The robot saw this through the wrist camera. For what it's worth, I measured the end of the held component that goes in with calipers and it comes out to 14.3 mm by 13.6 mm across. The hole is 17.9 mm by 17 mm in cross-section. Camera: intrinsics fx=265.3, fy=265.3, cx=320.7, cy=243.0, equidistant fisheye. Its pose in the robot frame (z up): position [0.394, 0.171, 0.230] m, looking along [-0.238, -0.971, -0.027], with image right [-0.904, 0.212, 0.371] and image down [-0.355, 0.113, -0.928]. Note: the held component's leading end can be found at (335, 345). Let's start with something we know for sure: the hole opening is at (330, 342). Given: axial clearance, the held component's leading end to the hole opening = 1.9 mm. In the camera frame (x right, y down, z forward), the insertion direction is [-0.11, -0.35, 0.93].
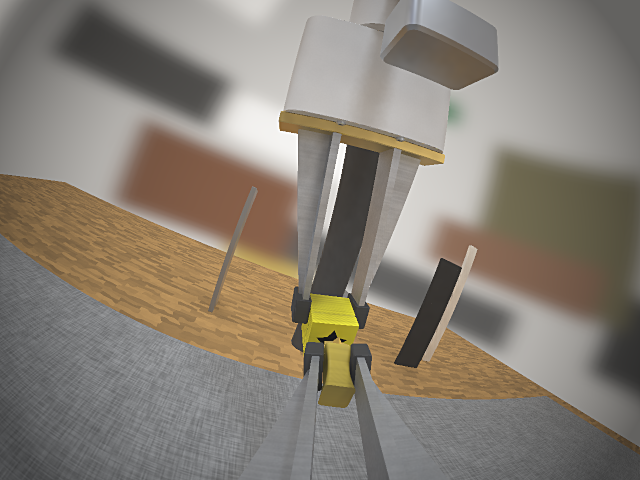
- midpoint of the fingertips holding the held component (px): (336, 360)
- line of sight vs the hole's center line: 43 degrees
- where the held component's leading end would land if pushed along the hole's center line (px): (335, 343)
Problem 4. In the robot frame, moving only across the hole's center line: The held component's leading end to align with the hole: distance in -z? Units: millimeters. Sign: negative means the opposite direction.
+0.4
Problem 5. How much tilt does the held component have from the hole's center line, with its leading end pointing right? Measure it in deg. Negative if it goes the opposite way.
+8
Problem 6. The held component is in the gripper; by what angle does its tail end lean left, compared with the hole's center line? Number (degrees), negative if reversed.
+8
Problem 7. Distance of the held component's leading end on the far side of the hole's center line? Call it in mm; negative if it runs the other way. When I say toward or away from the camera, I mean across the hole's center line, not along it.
+1.2
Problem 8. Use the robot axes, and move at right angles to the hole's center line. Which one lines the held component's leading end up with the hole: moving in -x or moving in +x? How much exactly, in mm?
+x, 2.7 mm
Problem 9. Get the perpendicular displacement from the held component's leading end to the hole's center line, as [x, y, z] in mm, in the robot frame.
[2.7, -0.1, -0.4]
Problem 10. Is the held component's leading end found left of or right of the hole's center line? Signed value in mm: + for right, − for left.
+2.4
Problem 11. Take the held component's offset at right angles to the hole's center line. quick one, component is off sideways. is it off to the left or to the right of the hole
to the right
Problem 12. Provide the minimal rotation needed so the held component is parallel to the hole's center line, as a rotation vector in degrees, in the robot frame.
[4, 2, 7]
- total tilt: 8 degrees
